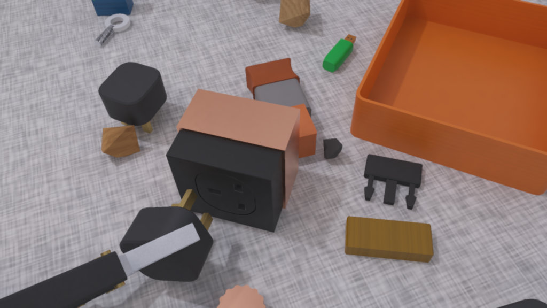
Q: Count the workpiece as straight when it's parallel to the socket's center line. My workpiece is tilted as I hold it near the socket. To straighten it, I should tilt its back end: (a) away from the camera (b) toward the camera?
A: a
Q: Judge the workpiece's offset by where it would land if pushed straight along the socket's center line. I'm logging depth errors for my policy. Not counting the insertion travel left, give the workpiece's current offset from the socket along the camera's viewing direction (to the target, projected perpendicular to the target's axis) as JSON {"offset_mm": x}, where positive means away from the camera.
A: {"offset_mm": 7.2}
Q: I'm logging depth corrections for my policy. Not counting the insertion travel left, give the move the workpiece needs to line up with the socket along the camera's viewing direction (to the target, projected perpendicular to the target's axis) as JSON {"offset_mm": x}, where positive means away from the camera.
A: {"offset_mm": -7.2}
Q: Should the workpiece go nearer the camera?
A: Yes
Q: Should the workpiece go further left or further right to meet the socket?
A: right
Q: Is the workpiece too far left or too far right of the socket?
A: left
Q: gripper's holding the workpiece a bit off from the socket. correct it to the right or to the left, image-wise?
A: to the right
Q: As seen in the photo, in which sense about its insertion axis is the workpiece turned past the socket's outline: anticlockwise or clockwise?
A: anticlockwise
